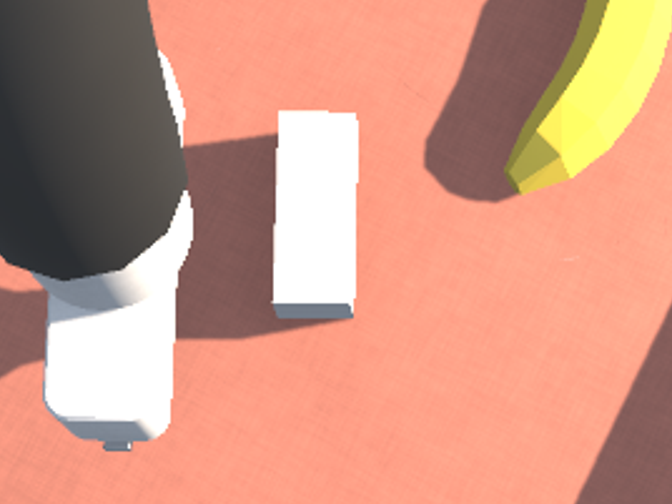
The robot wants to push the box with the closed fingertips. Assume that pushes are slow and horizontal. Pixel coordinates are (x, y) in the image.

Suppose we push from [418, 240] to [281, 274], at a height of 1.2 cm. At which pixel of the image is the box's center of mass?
[316, 215]

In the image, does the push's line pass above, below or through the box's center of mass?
Below it

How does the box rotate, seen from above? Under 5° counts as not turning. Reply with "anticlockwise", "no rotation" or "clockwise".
clockwise
